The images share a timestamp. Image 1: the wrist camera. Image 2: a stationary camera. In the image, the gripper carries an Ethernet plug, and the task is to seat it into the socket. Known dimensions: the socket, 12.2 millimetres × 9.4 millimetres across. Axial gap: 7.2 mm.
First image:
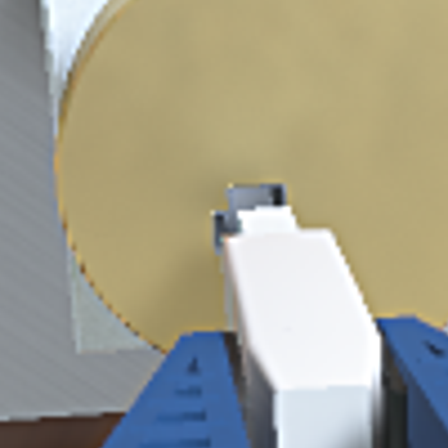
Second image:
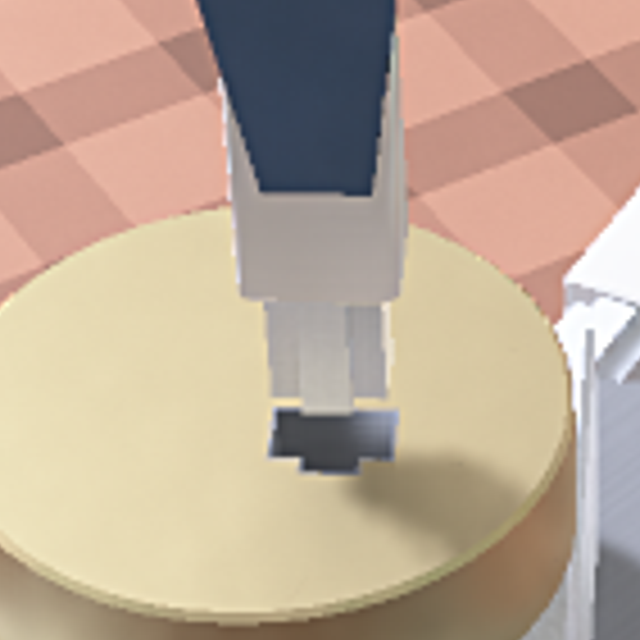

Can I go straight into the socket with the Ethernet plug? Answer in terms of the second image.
Yes. It's lined up and straight, so push it straight in.
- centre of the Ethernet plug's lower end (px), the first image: (265, 250)
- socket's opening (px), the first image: (258, 229)
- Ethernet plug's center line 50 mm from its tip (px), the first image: (322, 433)
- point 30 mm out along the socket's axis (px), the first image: (286, 320)
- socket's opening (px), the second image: (333, 433)
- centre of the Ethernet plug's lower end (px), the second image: (332, 378)
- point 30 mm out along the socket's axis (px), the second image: (320, 200)
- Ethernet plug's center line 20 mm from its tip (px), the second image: (321, 222)
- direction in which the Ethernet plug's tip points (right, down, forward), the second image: [-0.01, 0.78, 0.63]
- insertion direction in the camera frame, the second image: [-0.02, 0.78, 0.63]
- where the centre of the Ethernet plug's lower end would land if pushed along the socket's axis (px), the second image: (335, 432)
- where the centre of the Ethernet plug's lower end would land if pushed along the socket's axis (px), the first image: (259, 231)
